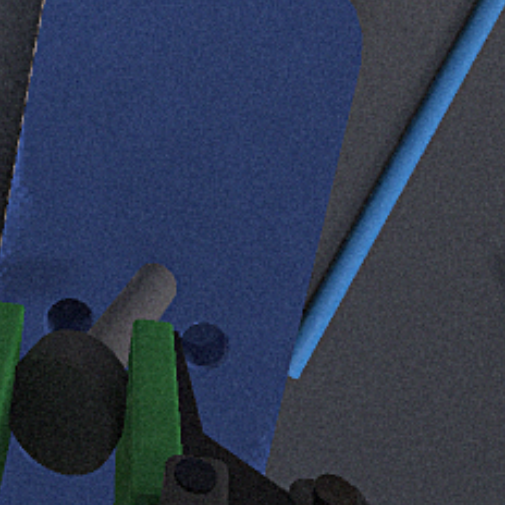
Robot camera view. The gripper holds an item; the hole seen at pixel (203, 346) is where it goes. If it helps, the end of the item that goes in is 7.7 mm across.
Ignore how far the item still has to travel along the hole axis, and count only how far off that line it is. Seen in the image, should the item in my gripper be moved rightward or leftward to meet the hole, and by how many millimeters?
Rightward, 7.4 mm
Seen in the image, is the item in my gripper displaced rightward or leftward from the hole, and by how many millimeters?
Leftward, 7.4 mm
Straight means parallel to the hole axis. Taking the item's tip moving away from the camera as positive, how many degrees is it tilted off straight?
4.6°
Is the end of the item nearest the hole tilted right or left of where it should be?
right
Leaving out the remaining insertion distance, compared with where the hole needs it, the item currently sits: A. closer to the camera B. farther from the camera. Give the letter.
A
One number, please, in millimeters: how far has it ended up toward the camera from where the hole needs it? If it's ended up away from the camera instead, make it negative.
+16.0 mm
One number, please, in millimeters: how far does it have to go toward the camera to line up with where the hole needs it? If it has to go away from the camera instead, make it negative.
-16.0 mm
